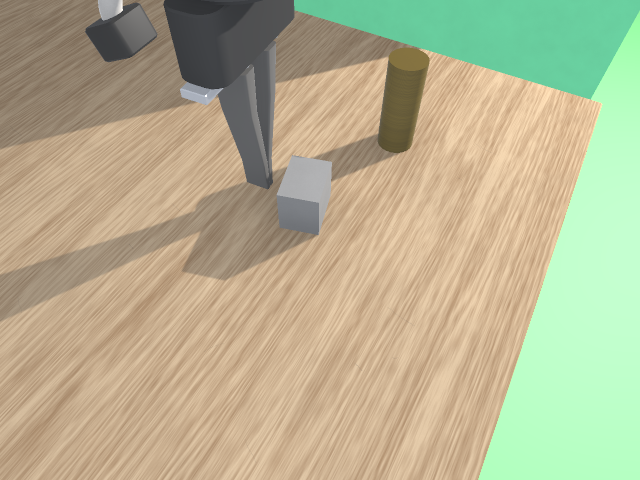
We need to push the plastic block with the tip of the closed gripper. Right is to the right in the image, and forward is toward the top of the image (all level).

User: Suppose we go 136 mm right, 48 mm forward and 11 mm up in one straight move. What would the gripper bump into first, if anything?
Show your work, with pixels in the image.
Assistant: Path of the gripper's tip: (259, 182) to (429, 131)
Height above the table: 16 mm to 26 mm
After 15 mm, a finger hits the plastic block at (291, 156).
Answer: The plastic block
